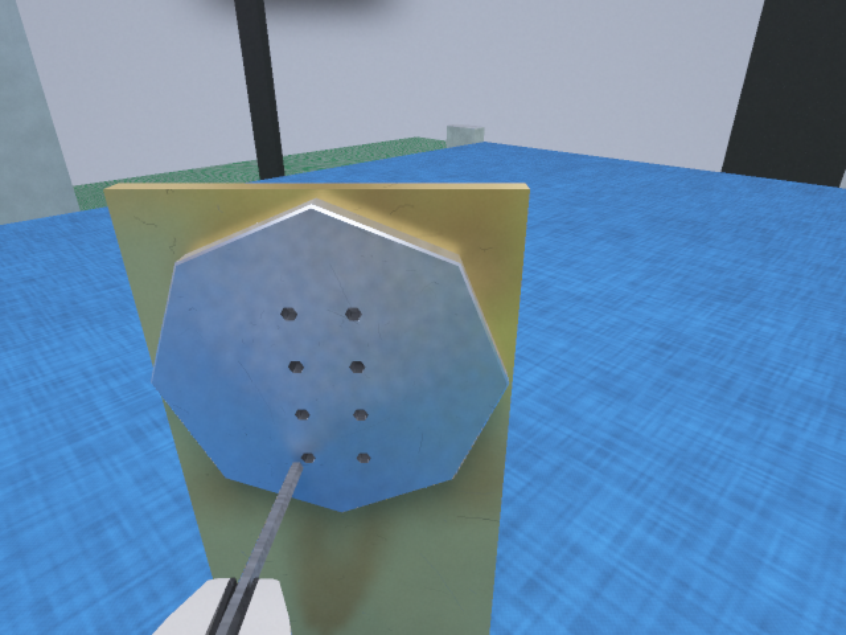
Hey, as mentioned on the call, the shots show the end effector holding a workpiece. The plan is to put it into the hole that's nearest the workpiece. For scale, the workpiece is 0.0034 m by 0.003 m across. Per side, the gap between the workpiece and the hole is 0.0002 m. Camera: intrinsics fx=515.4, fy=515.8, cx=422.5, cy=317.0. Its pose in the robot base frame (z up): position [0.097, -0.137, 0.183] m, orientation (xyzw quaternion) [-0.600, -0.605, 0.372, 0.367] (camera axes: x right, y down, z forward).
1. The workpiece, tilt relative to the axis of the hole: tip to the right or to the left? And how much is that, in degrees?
3° right
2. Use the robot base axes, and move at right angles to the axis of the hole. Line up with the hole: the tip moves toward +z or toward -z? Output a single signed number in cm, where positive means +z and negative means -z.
0.13
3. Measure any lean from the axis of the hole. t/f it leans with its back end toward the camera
true
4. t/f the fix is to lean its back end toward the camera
false
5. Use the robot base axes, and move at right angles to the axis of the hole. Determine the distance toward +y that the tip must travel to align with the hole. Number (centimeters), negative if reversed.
0.25
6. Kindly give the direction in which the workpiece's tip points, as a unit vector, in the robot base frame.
[-0.99, 0.01, -0.16]
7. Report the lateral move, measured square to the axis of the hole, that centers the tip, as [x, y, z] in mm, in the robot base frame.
[0.0, 2.5, 1.3]
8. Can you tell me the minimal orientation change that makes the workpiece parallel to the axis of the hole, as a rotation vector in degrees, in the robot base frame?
[0, 9, 1]
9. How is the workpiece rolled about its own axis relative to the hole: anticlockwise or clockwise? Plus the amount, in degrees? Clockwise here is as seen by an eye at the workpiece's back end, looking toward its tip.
Can't tell exactly from this view: somewhere between 15° clockwise and 16° anticlockwise. I'd look again from closer, or from another side.
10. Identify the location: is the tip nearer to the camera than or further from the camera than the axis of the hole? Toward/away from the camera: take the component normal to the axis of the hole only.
Further
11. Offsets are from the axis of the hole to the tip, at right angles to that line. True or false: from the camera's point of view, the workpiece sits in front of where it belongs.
False
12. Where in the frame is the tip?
(297, 467)
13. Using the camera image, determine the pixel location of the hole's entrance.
(308, 457)
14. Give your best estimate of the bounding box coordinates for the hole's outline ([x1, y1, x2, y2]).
[301, 452, 315, 462]
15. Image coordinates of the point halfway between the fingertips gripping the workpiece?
(246, 584)
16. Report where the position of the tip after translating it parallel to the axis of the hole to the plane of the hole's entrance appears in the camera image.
(298, 461)
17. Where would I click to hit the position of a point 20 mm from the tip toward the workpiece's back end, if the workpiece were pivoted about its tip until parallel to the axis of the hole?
(276, 532)
